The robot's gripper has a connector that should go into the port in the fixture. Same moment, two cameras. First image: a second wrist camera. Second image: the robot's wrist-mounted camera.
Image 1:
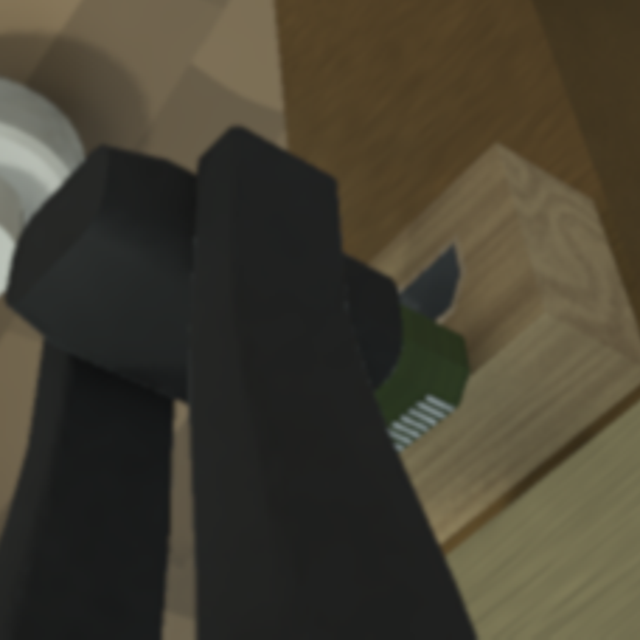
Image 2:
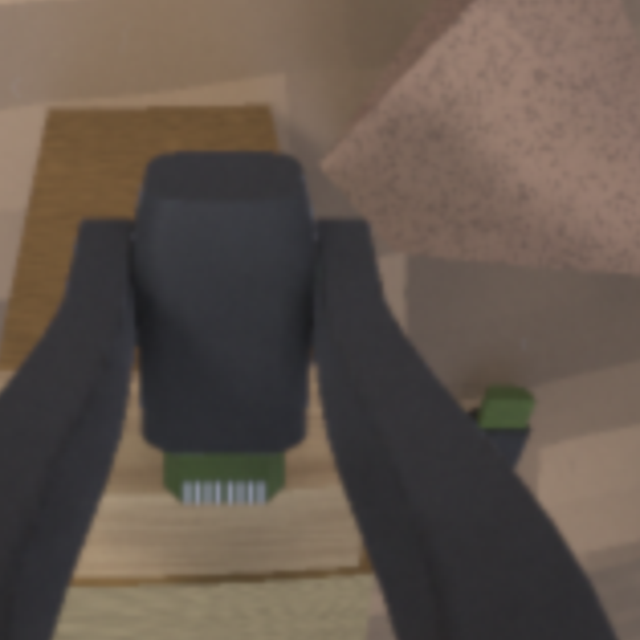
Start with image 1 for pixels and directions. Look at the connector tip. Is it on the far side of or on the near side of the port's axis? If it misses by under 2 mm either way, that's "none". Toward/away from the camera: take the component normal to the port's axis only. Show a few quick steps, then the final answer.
Image 1: tip at (423, 404), port at (414, 309)
Image 2: tip at (224, 485), port at (225, 423)
Let g be the gap along the axis, d the offset away from image 1's camera, and s the offset downward in image 1
s ≈ 8.6 mm
In image 1 it looks -5.0 mm out along the axis: 0.83 g + 0.55 d - 0.02 s = -5.0
In image 2 it looks -0.1 mm across the axis (right is positive): -0.66 d - 0.75 s = -0.1
Solving: g = 0.6 mm, d = -9.6 mm
Answer: Near side

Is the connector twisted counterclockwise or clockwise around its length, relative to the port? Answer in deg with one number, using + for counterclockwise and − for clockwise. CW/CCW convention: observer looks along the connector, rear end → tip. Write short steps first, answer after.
Across its tip, its midline runs from (376, 440) to (471, 366)
Matched to the port, that would run from (377, 443) to (470, 362)
So it's rolled about 3° clockwise
Answer: -3
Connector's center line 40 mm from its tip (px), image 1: (108, 250)
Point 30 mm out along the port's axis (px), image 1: (201, 198)
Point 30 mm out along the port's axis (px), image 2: (225, 241)
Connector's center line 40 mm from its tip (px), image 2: (224, 221)
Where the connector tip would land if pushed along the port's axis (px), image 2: (224, 487)
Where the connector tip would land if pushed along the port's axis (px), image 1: (426, 405)
